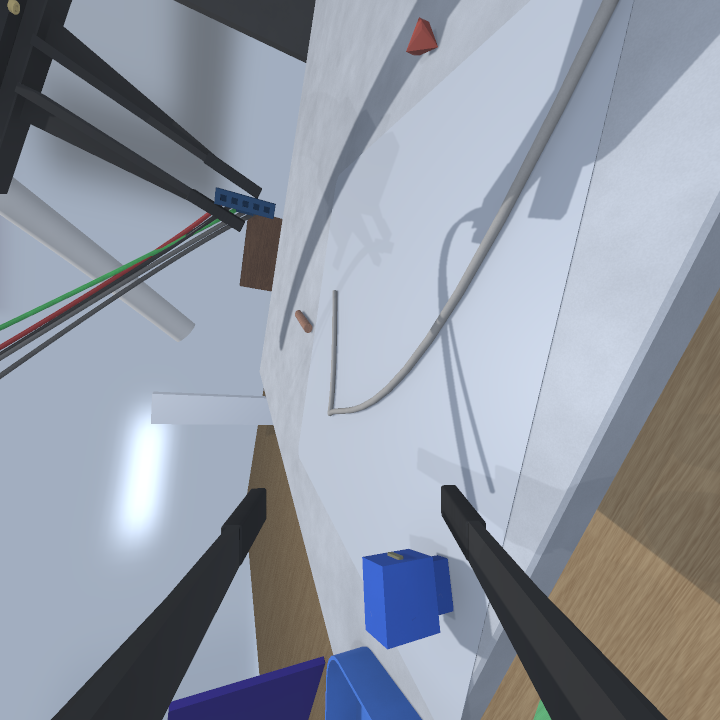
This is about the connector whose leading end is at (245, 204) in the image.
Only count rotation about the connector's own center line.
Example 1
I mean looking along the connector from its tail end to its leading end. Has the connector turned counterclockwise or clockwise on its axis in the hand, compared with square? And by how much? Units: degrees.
Clockwise, 19.3 degrees
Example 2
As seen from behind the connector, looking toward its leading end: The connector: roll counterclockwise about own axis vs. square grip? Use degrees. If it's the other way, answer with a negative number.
-19.3
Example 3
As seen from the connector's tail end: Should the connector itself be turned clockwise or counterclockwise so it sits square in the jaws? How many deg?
Counterclockwise, 19.3 degrees
